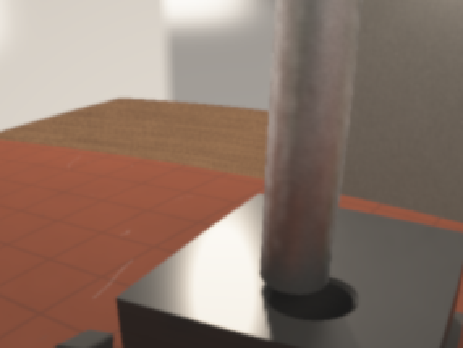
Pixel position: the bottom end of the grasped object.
(294, 274)

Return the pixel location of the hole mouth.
(312, 295)

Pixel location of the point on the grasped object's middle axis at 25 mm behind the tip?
(302, 189)

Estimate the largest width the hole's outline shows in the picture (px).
85

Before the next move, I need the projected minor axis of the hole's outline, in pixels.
42

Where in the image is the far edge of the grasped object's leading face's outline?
(295, 257)

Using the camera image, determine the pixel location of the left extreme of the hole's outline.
(269, 293)

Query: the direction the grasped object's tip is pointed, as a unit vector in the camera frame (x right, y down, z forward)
[-0.04, 0.80, 0.60]

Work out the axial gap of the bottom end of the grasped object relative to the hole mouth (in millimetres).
2.4

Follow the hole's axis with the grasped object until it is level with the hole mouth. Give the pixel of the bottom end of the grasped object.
(293, 282)

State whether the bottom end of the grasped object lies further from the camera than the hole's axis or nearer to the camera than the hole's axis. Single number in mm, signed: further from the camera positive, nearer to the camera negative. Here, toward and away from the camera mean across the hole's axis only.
6.8

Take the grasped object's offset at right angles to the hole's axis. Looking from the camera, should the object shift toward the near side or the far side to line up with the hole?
Near side

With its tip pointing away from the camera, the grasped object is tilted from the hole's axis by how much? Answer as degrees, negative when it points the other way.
4.4

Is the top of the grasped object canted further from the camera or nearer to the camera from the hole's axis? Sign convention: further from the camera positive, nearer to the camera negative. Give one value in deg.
-4.4

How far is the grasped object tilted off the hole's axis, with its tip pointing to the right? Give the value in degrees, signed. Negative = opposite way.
-2.8

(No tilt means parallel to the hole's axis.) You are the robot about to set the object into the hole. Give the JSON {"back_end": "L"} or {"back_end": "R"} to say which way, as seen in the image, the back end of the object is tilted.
{"back_end": "R"}

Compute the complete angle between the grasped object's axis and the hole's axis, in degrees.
5.2
